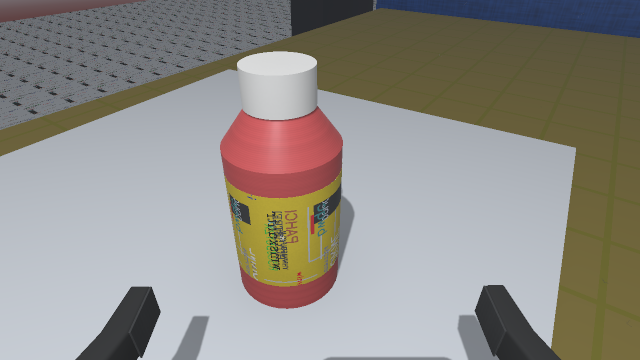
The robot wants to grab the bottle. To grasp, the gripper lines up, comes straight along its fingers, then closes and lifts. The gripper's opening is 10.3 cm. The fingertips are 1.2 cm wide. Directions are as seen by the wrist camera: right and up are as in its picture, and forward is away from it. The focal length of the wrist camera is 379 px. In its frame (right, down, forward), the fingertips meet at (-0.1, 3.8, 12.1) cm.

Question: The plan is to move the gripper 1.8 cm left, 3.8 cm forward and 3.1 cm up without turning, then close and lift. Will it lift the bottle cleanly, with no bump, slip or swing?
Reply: Yes.
